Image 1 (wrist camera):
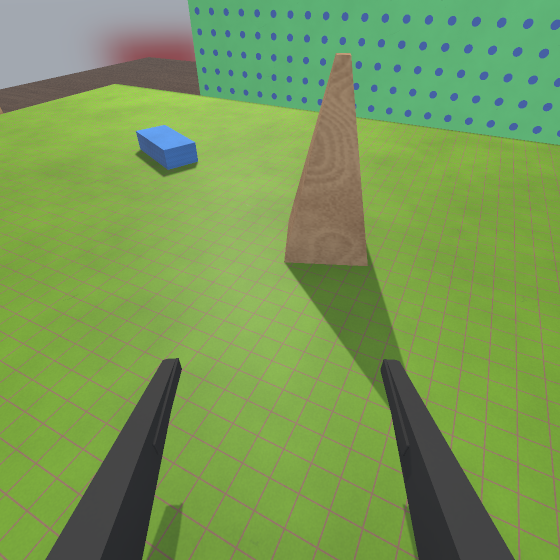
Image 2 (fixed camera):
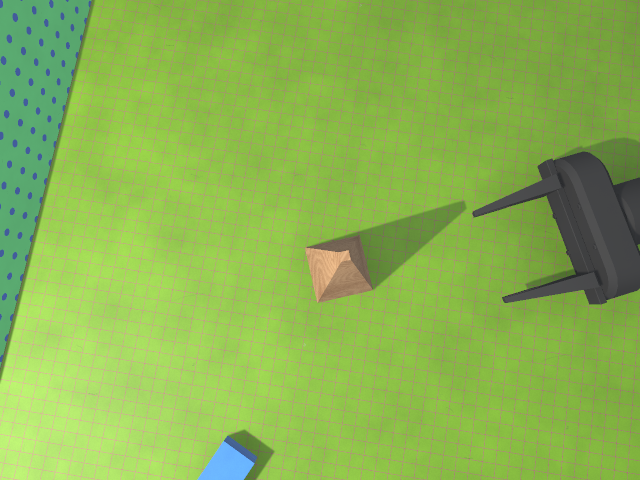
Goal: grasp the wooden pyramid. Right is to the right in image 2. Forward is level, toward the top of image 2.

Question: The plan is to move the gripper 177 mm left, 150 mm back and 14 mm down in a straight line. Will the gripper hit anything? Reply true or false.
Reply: true
